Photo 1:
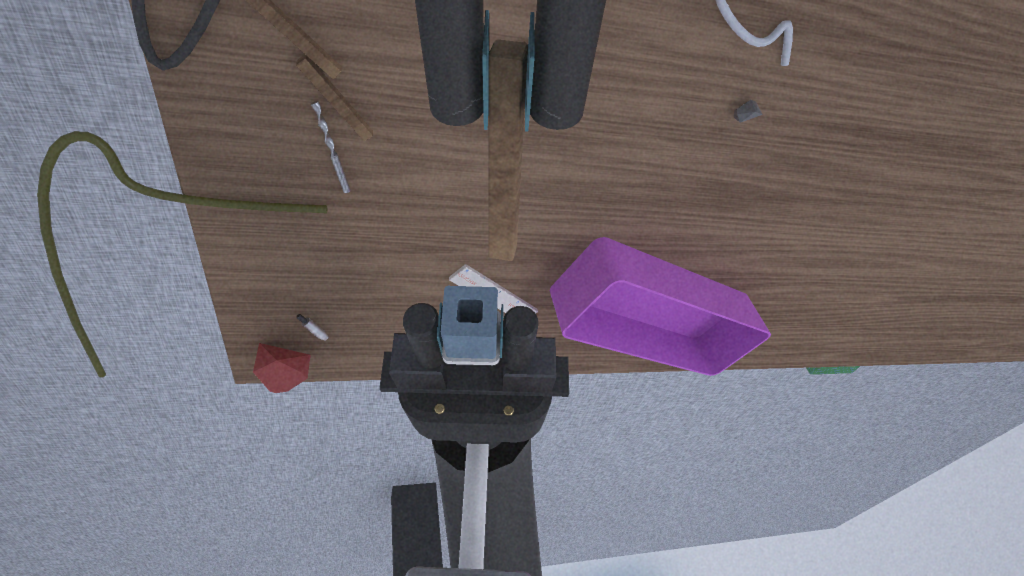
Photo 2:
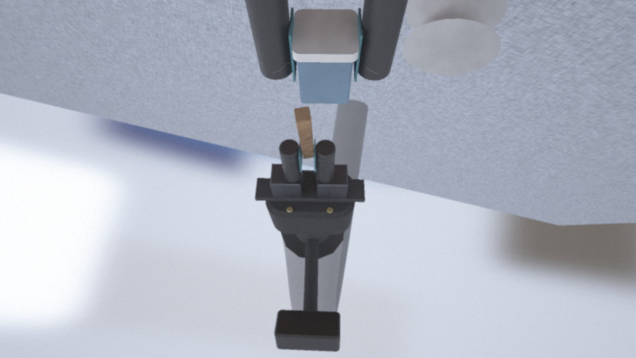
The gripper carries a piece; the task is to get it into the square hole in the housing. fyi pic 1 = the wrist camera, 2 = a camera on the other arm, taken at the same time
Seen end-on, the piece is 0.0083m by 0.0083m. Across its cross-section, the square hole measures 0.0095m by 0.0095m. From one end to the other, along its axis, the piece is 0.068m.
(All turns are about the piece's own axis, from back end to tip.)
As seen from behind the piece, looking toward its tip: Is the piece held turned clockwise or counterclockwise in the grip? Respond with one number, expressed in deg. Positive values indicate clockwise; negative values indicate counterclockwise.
10

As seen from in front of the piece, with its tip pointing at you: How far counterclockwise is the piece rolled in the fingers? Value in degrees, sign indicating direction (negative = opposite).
10
